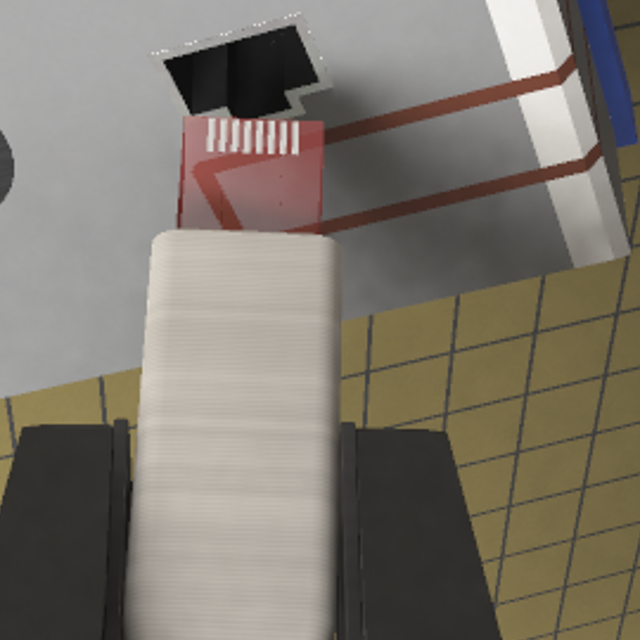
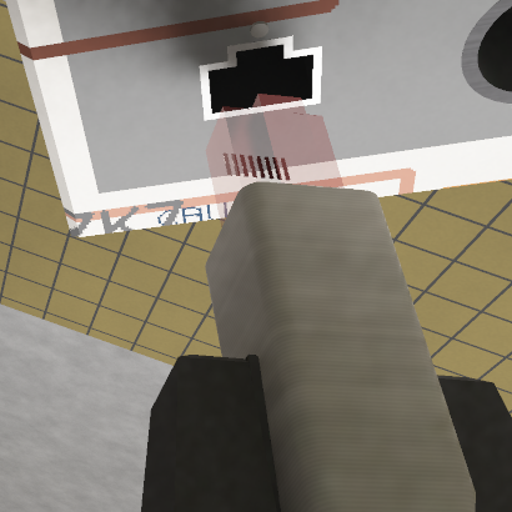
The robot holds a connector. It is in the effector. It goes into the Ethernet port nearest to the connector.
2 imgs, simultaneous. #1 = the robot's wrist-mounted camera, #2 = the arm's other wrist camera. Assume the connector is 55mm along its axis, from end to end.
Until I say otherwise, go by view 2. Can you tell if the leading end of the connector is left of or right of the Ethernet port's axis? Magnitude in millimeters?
left, 0.7 mm
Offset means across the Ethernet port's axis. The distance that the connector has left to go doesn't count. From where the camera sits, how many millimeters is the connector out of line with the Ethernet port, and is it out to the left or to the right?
0.7 mm, to the left
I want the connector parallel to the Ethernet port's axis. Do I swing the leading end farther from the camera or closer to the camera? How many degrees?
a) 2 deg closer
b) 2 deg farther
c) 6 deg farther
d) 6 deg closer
a
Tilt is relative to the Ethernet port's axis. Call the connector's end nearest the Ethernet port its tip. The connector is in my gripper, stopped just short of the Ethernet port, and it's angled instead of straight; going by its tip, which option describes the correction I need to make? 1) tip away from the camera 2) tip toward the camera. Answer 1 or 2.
2
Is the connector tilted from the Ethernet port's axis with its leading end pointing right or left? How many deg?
left, 3 deg
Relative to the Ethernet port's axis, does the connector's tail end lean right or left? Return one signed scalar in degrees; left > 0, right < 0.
-3
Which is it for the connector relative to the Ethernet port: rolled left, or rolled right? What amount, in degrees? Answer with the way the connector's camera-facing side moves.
right, 21 deg
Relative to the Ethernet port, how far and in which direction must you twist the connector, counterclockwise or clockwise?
Twist it 21° counterclockwise.
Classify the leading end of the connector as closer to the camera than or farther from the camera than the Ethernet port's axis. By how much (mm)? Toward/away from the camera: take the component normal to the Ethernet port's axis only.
closer, 0.8 mm
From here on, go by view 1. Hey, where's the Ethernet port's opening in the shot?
(241, 70)
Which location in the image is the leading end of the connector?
(253, 143)
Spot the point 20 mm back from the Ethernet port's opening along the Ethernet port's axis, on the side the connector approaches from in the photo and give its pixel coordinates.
(241, 245)
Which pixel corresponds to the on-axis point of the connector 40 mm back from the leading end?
(233, 553)
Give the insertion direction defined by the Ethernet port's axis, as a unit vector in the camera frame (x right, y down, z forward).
[0.01, -0.84, 0.55]
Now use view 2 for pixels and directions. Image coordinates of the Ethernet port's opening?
(261, 84)
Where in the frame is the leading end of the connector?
(262, 131)
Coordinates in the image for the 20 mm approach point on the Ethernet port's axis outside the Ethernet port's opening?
(284, 215)
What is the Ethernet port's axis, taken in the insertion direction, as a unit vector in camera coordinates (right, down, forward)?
[-0.01, -0.84, 0.54]
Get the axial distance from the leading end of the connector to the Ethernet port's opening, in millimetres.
8.2 mm
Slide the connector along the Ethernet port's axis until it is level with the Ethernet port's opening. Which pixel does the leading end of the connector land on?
(253, 81)
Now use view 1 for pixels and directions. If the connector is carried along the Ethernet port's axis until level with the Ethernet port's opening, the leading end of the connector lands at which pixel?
(253, 74)
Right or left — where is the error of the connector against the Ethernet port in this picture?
Right
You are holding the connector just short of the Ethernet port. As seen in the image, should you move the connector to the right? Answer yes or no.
No
